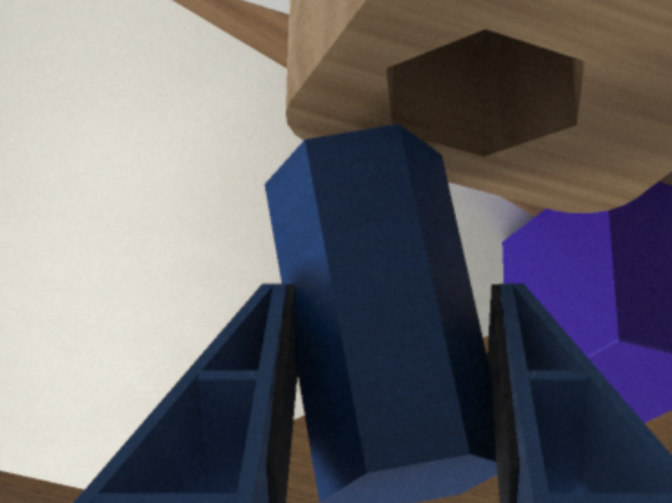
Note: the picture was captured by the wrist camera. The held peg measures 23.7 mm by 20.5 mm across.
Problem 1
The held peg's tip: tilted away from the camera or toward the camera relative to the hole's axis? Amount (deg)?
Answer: toward, 5°
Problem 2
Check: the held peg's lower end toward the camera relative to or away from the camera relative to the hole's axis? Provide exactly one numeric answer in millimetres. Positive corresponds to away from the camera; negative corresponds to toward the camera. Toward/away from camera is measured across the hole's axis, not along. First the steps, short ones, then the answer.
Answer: Tip at [353, 169], hole at [484, 97]
Gap along the axis ≈ 3.8 mm
Pushed straight in, it lands at [353, 144]
Its miss has a component of 44.7 px away from the camera
Scale that way ≈ 4.36 px/mm
Offset = 44.7 / 4.36 = 10.3 mm
Answer: 10.3
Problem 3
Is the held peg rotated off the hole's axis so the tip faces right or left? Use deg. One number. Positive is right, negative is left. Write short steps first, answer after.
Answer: Tip at [353, 169]
30 mm back along its center line: [396, 383]
If it were straight, that would be at [350, 380]
The difference has a component of 44.5 px right
At about 8.14 px/mm, that's 44.5 / 8.14 = 5.5 mm
Its tail end leans asin(5.5 / 30) = 11° that way, so its tip points left
Answer: -11
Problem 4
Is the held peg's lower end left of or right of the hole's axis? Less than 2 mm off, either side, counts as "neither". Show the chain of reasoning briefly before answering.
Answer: Tip at [353, 169], hole at [484, 97]
Gap along the axis ≈ 3.8 mm
Pushed straight in, it lands at [353, 144]
Its miss has a component of 131.3 px left
Scale that way ≈ 7.77 px/mm
Offset = 131.3 / 7.77 = 16.9 mm
Answer: left
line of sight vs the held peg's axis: 63°
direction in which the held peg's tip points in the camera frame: [-0.19, -0.93, 0.32]
